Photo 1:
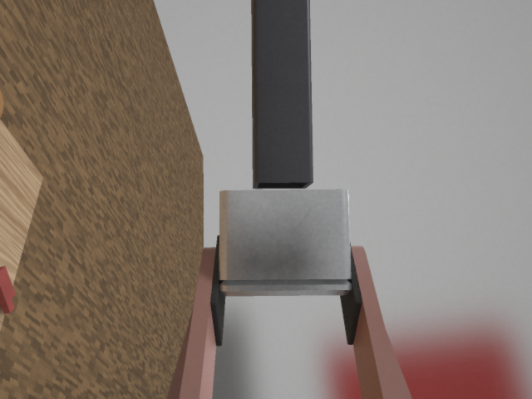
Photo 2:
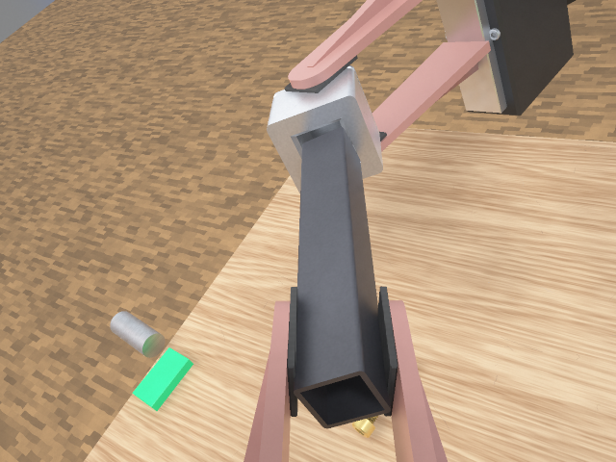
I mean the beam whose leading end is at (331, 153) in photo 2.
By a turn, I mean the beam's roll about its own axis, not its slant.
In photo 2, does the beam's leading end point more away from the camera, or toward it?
Away
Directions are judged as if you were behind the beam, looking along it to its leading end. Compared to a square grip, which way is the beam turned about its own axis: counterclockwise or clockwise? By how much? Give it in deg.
Counterclockwise, 26°
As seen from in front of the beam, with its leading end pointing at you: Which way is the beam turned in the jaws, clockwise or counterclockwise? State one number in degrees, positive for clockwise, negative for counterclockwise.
26
